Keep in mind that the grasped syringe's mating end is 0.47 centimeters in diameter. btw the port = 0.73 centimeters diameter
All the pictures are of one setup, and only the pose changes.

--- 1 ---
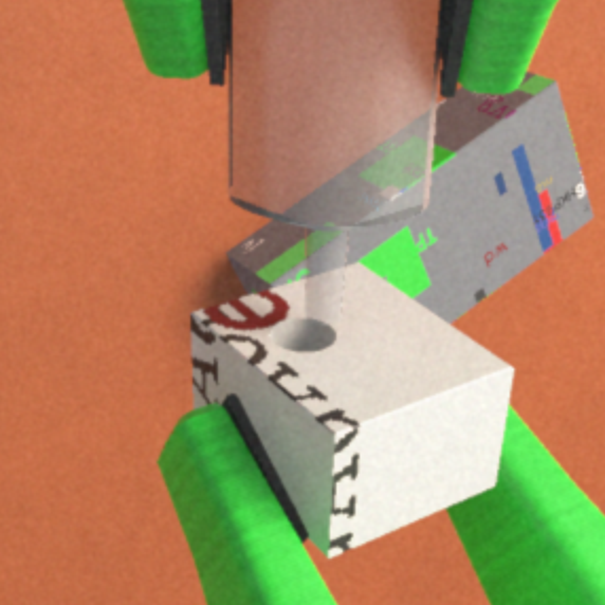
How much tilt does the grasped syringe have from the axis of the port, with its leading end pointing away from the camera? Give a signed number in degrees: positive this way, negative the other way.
-8
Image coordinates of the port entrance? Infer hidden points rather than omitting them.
(303, 334)
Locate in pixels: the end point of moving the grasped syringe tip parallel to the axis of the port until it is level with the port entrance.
(322, 333)

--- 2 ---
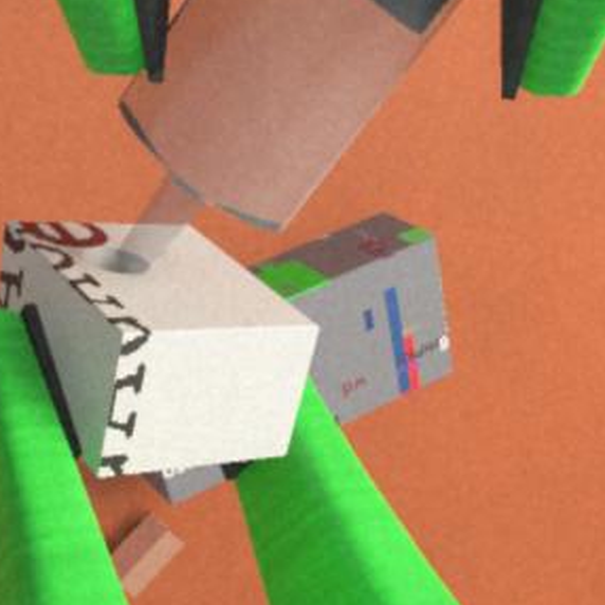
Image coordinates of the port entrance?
(116, 260)
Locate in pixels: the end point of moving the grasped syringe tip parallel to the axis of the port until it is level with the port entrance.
(130, 271)

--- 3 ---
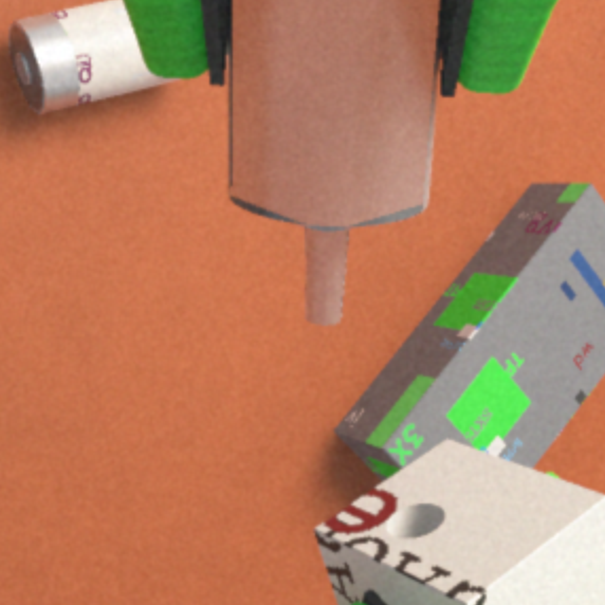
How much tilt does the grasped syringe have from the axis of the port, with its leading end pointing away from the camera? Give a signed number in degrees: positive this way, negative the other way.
0
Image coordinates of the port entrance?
(415, 520)
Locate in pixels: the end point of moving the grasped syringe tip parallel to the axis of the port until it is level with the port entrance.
(384, 528)

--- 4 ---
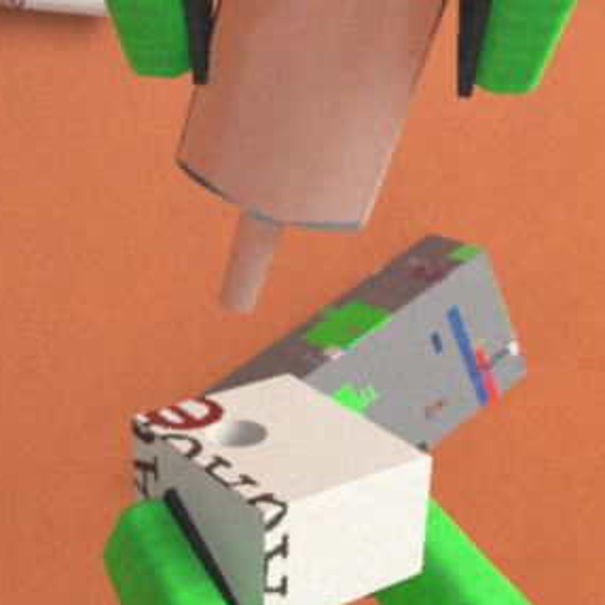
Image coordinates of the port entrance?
(237, 433)
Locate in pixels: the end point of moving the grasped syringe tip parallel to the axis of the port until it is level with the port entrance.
(234, 448)

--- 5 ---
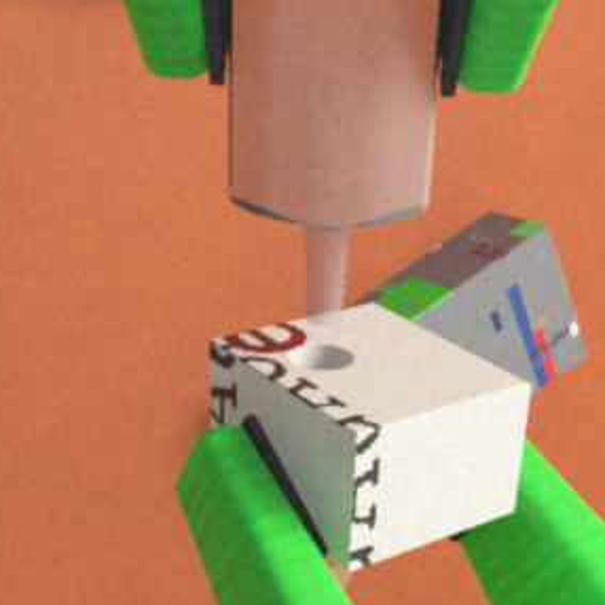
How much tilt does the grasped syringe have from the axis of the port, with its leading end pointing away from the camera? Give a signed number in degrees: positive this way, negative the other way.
0
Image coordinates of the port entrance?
(321, 357)
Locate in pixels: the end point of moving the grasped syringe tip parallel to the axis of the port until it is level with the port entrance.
(321, 357)
